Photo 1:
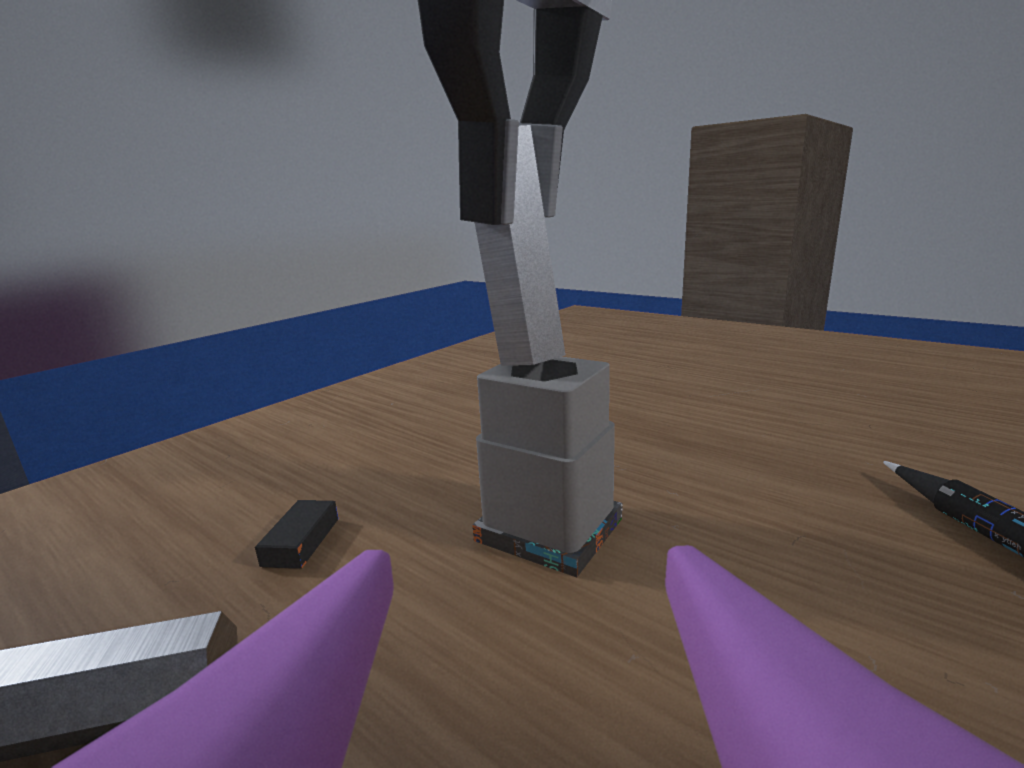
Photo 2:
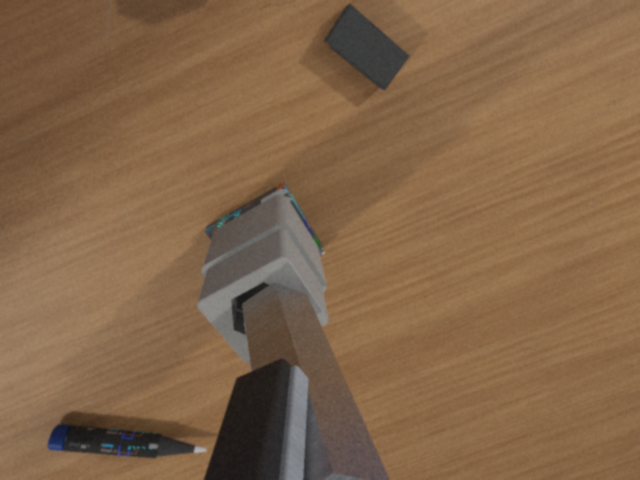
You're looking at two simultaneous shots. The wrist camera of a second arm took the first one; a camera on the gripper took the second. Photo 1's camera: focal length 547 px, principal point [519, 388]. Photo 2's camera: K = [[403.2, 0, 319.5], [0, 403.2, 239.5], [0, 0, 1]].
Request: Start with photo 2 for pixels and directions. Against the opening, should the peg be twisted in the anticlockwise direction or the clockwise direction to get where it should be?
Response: clockwise
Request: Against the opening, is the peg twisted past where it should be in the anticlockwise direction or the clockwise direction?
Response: anticlockwise
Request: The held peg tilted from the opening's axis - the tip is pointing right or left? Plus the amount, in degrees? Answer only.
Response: Left, 8°
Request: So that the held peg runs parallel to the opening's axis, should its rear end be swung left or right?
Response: Left
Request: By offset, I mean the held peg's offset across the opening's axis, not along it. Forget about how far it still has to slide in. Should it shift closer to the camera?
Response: No
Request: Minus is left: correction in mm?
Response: -4.1 mm
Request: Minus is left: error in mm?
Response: 4.1 mm
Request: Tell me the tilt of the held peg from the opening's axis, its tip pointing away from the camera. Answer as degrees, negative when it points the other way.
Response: 4
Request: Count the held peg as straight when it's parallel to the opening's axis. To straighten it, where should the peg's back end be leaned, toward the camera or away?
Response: It should be leaned away from the camera.
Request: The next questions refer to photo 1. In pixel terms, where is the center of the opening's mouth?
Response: [544, 369]
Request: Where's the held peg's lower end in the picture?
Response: [532, 356]
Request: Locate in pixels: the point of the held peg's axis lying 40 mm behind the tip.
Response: [513, 240]
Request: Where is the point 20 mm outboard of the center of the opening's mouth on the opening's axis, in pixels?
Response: [542, 312]
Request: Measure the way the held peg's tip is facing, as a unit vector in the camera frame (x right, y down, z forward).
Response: [0.17, 0.95, 0.25]
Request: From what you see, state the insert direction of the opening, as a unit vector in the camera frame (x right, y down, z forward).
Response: [0.05, 0.94, 0.34]
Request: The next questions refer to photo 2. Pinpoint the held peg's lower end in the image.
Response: [276, 315]
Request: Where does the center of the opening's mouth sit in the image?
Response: [264, 313]
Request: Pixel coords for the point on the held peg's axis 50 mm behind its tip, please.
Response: [307, 427]
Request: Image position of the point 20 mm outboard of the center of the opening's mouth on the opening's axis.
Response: [263, 351]
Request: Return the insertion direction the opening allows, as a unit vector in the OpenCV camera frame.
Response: [-0.11, -0.43, 0.90]
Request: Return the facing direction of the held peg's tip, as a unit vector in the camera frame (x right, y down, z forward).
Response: [-0.24, -0.36, 0.90]
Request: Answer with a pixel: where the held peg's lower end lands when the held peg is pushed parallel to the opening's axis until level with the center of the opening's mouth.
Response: [276, 308]
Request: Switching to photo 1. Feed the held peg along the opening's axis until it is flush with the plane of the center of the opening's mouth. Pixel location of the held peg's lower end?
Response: [533, 367]
